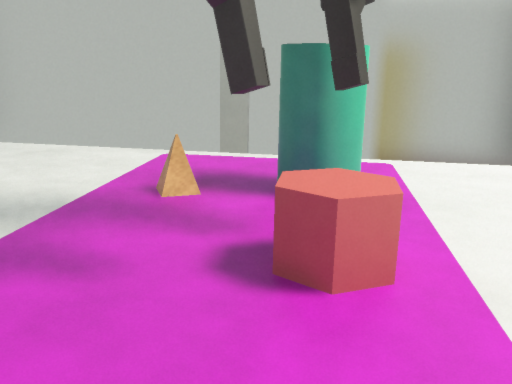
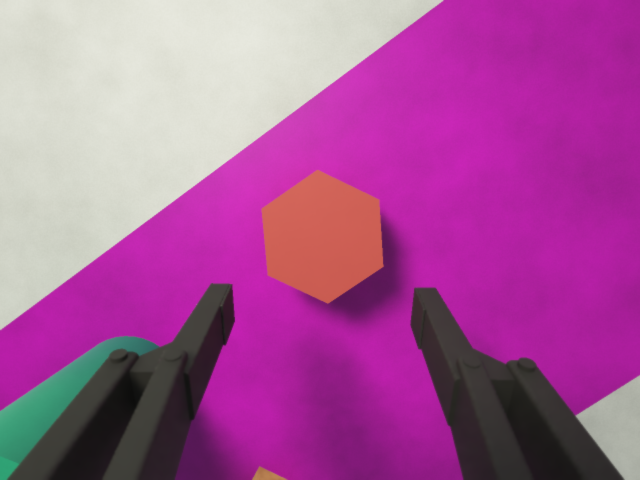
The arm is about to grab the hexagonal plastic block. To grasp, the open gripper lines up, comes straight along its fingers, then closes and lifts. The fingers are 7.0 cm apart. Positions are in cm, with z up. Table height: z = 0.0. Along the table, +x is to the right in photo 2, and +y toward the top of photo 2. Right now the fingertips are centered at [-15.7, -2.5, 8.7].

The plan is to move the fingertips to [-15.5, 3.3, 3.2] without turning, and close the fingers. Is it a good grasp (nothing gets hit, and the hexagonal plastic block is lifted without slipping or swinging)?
No
